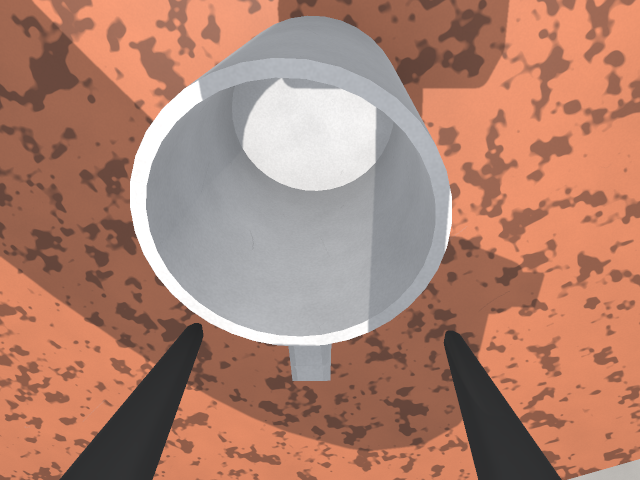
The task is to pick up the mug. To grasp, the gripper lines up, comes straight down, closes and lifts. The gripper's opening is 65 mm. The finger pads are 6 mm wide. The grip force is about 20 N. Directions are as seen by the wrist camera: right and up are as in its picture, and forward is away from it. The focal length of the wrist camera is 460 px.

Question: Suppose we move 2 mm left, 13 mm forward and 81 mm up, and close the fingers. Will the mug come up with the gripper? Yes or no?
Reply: No
